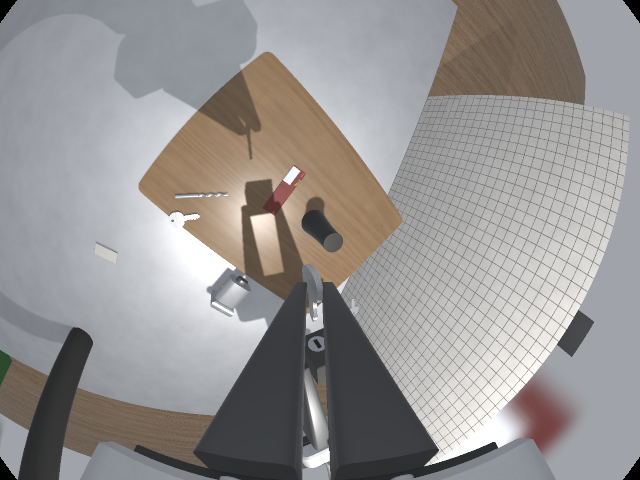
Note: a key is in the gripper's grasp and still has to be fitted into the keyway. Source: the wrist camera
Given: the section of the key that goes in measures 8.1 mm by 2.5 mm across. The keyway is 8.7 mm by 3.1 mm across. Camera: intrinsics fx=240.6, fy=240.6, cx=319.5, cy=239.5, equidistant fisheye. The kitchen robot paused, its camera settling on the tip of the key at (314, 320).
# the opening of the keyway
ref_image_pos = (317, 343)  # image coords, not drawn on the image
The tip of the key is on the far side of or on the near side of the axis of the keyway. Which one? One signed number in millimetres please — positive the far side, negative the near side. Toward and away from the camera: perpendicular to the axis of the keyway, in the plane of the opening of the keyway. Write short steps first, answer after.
Tip at (314, 320), keyway at (317, 343)
Gap along the axis ≈ 26.7 mm
Pushed straight in, it lands at (315, 342)
Its miss has a component of 1.0 px to the far side
Scale that way ≈ 1.08 px/mm
Offset = 1.0 / 1.08 = 0.9 mm
So: 0.9
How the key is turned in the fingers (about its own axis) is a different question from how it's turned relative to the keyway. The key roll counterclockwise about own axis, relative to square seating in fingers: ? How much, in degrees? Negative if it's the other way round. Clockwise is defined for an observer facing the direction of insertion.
25
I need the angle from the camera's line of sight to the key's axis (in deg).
41°
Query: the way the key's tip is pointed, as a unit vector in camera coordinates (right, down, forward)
[0.02, 0.87, 0.50]
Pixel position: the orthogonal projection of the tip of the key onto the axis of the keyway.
(316, 321)
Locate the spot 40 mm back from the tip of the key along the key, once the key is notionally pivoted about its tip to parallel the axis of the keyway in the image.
(311, 273)
